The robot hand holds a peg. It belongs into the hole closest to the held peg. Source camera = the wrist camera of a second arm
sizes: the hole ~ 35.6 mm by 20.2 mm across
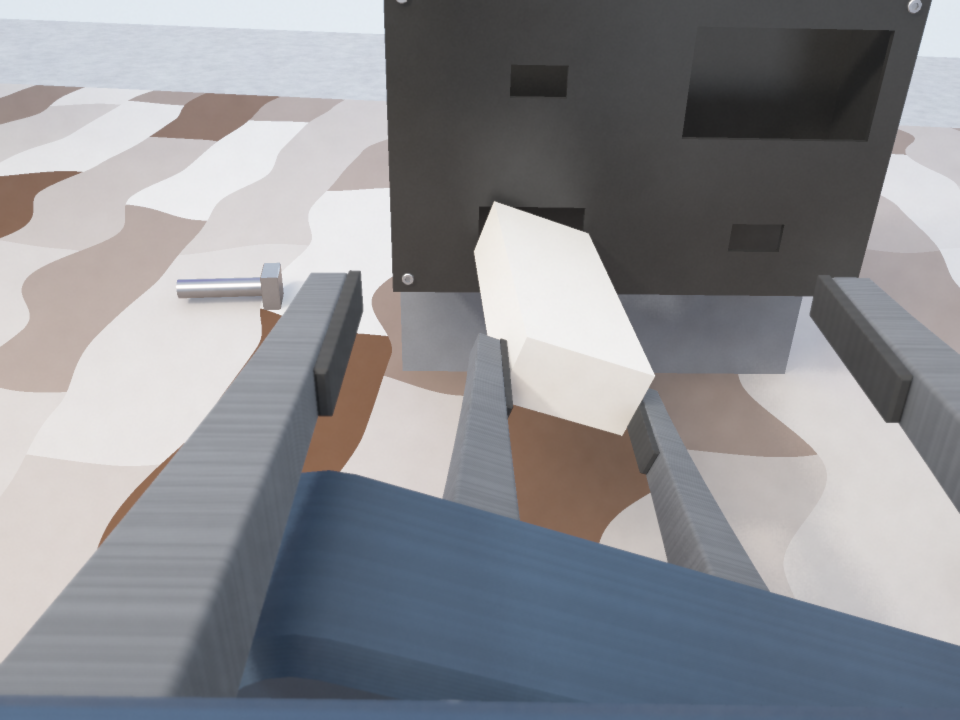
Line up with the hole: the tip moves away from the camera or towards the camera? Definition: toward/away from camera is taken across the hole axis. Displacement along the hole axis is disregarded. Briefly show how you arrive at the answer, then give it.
Tip at [531, 242], hole at [530, 235]
Gap along the axis ≈ 3.9 mm
Pushed straight in, it lands at [530, 238]
Its miss has a component of 2.7 px away from the camera
Scale that way ≈ 2.73 px/mm
Offset = 2.7 / 2.73 = 1.0 mm
Answer: Towards
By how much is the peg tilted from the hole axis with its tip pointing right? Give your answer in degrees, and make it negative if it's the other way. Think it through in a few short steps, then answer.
Tip at [531, 242]
50 mm back along its center line: [552, 309]
If it were straight, that would be at [543, 310]
The difference has a component of 8.9 px right
At about 3.49 px/mm, that's 8.9 / 3.49 = 2.6 mm
Its rear end leans asin(2.6 / 50) = 3° that way, so its tip points left
Answer: -3
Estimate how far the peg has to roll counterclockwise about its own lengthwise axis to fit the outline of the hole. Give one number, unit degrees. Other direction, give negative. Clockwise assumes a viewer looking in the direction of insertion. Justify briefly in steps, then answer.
Across its tip, its midline runs from [484, 226] to [577, 257]
Matched to the hole, that would run from [480, 242] to [581, 242]
So it's rolled about 20° clockwise
Answer: 20
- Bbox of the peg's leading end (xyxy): [474, 201, 588, 281]
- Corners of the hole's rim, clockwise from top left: [479, 206], [585, 207], [580, 263], [477, 261]
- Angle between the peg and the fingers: 3 degrees
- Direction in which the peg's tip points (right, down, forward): [-0.07, -0.50, 0.86]
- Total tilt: 3 degrees
